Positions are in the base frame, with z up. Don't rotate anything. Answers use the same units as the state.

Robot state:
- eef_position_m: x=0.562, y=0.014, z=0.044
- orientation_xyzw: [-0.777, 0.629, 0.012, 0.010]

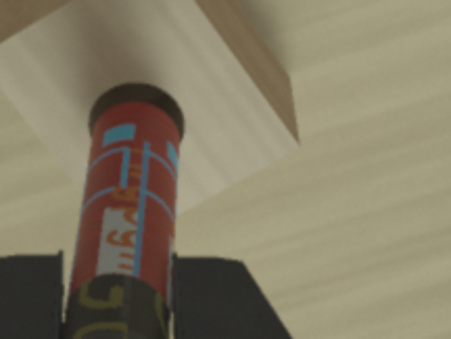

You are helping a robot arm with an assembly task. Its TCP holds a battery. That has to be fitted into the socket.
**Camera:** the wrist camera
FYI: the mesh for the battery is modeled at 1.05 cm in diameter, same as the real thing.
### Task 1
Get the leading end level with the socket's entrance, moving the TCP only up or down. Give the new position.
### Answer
x=0.562, y=0.014, z=0.042
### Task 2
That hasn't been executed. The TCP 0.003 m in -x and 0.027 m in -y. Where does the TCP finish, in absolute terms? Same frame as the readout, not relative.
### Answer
x=0.559, y=-0.013, z=0.044
